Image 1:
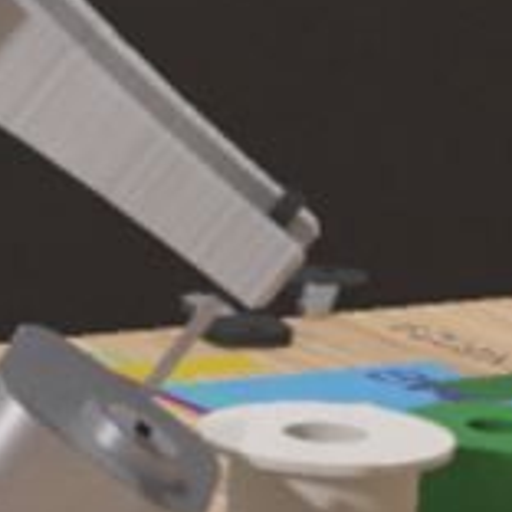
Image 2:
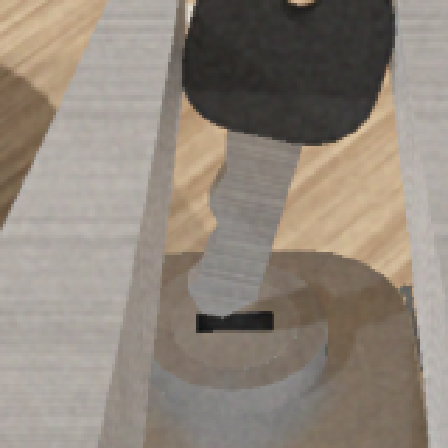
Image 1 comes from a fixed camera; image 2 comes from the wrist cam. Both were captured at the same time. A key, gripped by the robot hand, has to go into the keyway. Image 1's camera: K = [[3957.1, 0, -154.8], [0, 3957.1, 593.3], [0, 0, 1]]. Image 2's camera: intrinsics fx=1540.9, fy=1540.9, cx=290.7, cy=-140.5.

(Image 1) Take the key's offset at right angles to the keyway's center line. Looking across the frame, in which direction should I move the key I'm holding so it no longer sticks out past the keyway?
To the right.

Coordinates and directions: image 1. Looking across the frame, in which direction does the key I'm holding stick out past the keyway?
To the left.

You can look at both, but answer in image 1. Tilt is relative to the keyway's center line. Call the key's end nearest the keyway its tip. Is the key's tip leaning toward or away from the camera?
It's leaning away from the camera.

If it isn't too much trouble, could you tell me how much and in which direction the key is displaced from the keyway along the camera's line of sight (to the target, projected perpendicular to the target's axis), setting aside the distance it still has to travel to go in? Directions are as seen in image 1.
2 mm away from the camera
